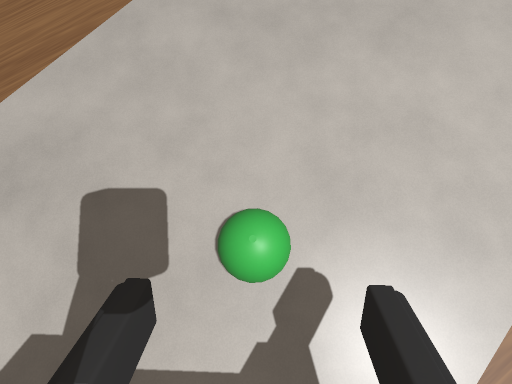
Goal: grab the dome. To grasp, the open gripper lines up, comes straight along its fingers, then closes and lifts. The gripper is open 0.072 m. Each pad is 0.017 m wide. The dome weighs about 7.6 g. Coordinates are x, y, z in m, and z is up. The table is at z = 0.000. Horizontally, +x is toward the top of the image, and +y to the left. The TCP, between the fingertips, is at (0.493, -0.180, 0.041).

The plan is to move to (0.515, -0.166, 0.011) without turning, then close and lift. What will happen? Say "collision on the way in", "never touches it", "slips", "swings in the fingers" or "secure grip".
slips
